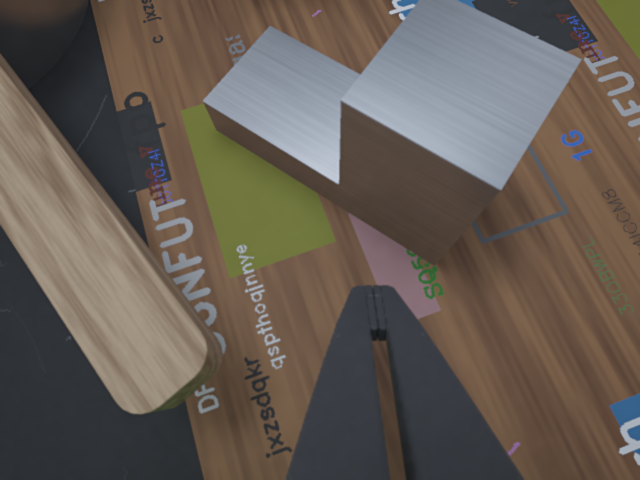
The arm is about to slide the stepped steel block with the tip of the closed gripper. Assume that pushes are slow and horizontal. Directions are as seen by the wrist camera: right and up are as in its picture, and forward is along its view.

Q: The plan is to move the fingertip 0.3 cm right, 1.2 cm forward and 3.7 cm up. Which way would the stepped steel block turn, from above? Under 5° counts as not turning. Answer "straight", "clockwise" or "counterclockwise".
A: straight
